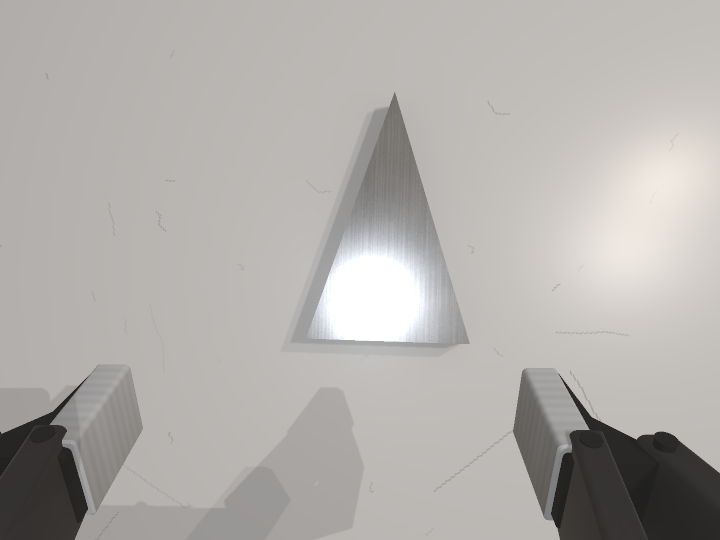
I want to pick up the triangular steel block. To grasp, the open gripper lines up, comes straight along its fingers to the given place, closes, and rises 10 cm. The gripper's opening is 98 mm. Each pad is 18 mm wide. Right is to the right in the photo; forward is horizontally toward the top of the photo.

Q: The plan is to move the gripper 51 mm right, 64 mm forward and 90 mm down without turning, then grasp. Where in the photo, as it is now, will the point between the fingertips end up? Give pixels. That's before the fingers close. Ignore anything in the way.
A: (459, 222)

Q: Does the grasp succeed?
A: No.

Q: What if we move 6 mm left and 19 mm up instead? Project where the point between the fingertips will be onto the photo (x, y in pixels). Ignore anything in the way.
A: (293, 411)

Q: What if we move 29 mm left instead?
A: (215, 399)

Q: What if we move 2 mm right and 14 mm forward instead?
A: (334, 343)

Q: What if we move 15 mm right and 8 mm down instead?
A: (385, 395)

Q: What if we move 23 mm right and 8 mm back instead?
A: (416, 432)

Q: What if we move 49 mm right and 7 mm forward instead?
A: (514, 371)

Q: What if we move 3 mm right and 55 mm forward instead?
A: (340, 191)
